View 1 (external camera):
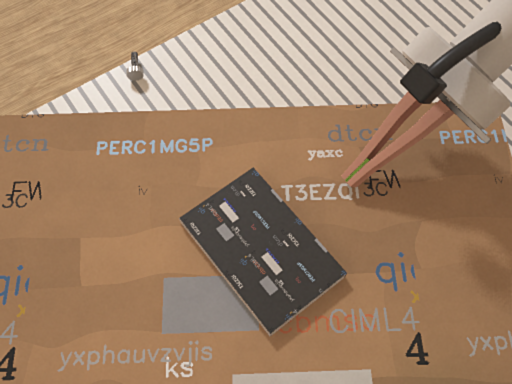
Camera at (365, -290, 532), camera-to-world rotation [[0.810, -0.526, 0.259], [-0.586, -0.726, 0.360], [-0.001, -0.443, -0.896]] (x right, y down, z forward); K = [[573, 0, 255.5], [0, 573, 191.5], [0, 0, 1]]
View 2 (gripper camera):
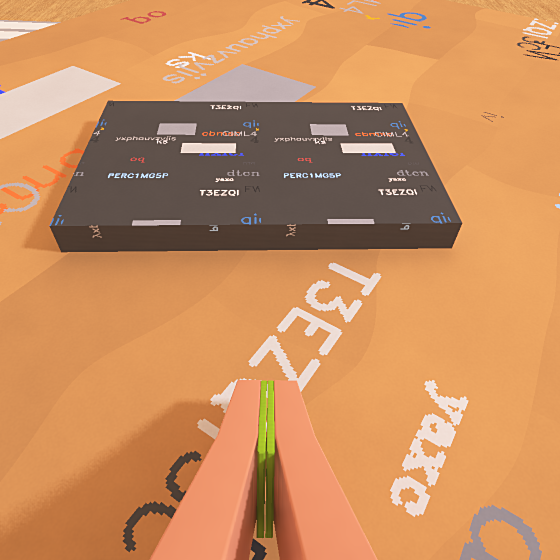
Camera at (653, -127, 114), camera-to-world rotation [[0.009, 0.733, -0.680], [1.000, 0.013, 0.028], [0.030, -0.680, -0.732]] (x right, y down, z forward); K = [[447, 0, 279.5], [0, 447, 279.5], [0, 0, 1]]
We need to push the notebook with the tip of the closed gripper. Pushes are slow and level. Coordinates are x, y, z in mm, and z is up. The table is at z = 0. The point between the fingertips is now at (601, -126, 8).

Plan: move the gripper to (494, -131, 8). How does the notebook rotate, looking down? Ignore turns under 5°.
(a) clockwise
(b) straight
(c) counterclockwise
b

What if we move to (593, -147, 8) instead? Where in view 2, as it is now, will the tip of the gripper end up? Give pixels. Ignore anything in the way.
(187, 385)
